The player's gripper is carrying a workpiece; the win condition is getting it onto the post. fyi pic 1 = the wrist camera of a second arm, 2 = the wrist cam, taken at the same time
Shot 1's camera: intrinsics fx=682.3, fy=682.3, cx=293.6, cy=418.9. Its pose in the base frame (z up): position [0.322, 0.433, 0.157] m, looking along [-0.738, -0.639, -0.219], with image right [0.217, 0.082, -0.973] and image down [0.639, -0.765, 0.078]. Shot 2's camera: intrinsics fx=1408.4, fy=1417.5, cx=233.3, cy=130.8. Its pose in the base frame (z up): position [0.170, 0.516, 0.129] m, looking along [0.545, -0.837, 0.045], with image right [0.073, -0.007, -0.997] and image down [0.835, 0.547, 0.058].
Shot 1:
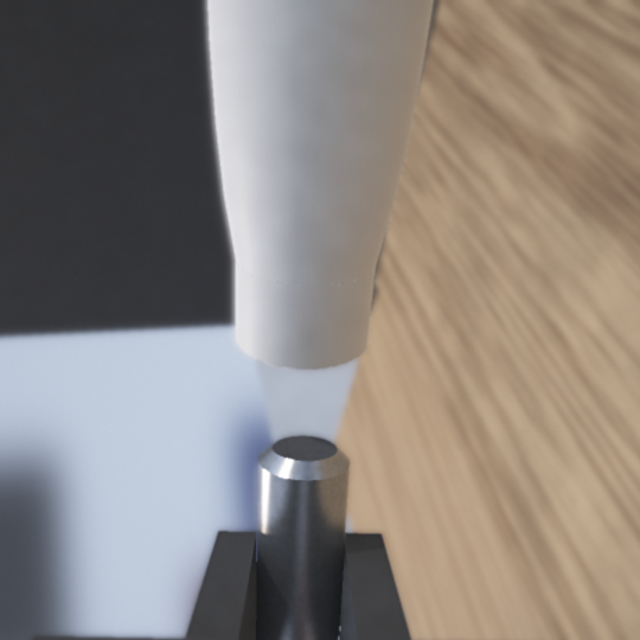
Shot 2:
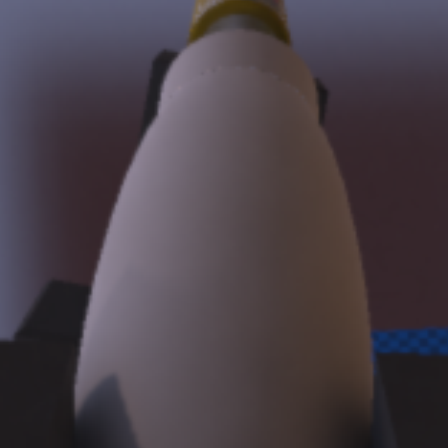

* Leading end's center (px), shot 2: [239, 101]
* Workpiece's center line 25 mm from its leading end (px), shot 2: [233, 211]
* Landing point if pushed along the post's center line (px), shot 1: [298, 431]
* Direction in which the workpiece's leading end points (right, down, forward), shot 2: [0.02, -0.42, 0.91]
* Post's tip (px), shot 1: [304, 447]
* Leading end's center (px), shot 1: [301, 340]
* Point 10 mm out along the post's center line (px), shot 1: [307, 372]

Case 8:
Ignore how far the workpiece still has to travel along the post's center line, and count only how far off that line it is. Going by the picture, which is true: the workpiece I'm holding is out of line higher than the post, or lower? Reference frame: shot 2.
higher

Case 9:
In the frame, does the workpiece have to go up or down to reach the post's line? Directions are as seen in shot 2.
It has to go down in the frame.

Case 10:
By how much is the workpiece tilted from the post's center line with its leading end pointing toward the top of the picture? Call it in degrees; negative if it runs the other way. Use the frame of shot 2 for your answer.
10.9

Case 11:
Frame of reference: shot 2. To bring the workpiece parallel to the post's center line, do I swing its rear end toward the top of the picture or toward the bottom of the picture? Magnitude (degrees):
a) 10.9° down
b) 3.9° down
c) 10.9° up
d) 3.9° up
c

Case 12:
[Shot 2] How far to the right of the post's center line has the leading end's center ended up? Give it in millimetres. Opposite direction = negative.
0.1
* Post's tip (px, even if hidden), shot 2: [238, 123]
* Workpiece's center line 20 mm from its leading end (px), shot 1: [310, 180]

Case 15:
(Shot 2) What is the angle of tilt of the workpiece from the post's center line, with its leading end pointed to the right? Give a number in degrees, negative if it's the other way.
1.0
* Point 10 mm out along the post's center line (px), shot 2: [238, 145]
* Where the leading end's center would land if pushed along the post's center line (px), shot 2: [239, 77]

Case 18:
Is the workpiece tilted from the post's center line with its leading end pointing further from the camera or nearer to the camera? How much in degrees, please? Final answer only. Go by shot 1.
10.9° further

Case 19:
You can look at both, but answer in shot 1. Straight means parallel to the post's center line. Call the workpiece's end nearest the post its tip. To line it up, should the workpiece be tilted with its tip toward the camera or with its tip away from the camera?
Tilt it 10.9° with its tip toward the camera.
